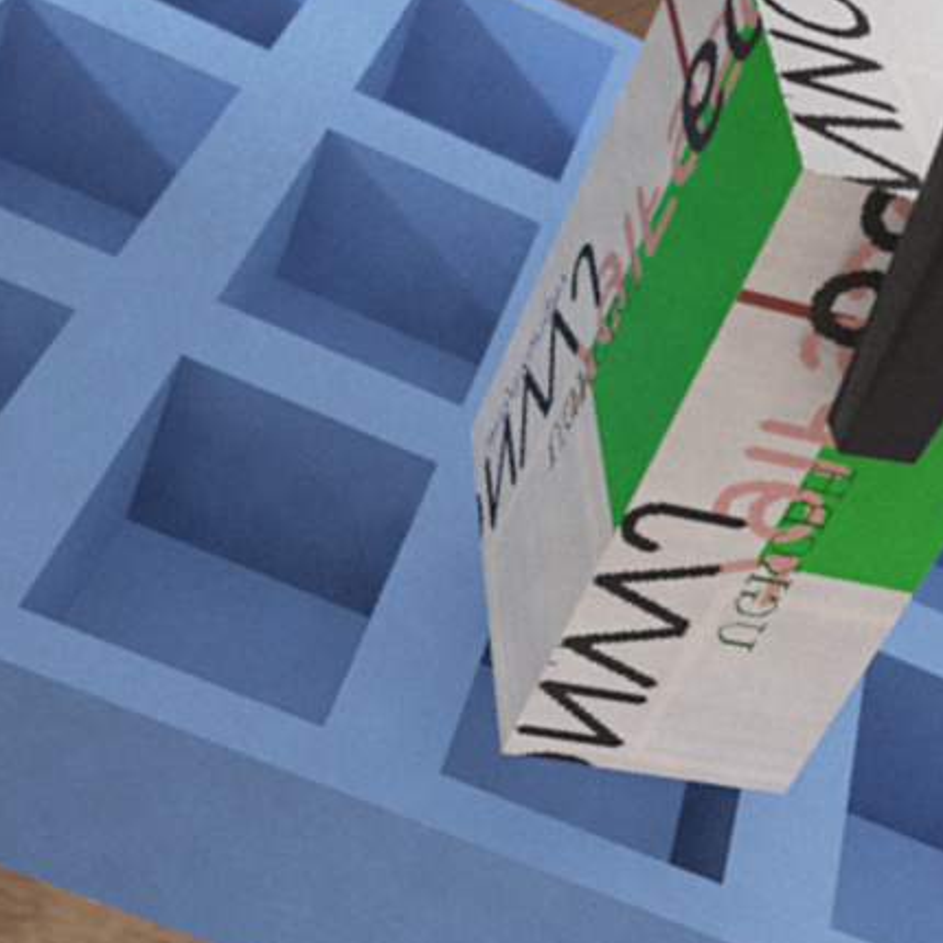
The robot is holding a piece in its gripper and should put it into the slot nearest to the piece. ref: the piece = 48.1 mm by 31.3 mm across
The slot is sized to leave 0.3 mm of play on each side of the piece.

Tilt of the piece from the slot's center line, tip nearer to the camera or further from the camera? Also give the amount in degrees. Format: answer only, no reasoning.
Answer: Further, 2.3°

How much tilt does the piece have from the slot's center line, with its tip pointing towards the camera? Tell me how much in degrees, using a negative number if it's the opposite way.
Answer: -2.3

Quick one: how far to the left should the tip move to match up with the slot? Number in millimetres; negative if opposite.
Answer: -4

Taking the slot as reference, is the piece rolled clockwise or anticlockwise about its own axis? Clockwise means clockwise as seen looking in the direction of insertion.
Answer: Anticlockwise

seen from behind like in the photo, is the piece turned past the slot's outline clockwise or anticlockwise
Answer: anticlockwise
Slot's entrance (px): (623, 682)
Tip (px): (621, 605)
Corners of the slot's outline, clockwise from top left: (536, 504), (776, 606), (722, 885), (439, 773)
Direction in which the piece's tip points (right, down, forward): [-0.43, 0.69, 0.58]

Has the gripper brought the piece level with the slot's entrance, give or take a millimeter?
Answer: No
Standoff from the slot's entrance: 10 mm
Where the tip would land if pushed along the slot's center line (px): (588, 668)
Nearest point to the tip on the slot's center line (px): (656, 620)
